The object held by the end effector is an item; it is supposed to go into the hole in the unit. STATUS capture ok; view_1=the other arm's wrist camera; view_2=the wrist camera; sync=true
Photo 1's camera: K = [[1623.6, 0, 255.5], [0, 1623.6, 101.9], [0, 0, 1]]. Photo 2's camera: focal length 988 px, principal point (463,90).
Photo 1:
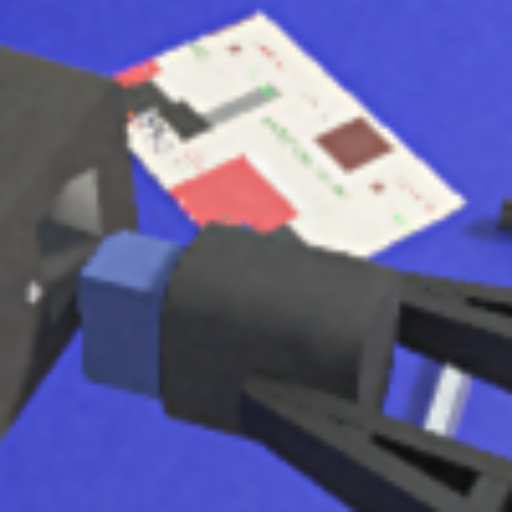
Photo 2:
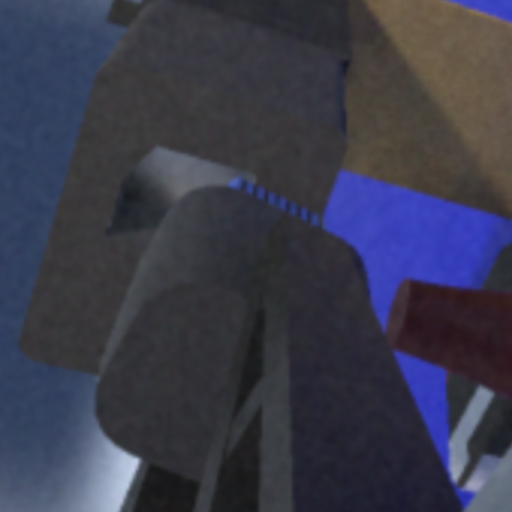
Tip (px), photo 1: (102,296)
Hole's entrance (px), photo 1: (71,239)
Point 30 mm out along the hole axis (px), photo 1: (297,315)
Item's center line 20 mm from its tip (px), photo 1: (253,335)
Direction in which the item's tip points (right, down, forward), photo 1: [-0.94, -0.20, 0.28]
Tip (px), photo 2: (257,241)
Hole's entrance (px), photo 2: (190,208)
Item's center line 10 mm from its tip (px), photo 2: (253,276)
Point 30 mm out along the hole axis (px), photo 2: (149,346)
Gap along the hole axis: 3 mm
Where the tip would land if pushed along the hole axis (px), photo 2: (259,228)
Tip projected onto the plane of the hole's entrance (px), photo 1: (77,288)
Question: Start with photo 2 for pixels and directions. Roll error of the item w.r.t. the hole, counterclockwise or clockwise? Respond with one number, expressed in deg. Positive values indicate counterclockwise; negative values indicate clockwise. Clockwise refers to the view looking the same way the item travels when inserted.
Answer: -10.1
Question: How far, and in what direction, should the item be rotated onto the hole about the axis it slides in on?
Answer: 10.1 degrees counterclockwise
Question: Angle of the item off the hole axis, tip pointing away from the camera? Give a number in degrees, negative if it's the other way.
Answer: +5.1
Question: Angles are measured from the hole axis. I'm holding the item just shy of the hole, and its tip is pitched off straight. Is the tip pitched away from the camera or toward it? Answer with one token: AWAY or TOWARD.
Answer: AWAY
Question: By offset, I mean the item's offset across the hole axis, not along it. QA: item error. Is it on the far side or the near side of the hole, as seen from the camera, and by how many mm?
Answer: Far side, 1 mm
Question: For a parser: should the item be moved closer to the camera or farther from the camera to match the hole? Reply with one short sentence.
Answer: It should be moved closer to the camera.
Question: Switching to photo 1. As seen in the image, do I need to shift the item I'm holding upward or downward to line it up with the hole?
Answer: upward
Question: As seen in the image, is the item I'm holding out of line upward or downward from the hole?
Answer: downward
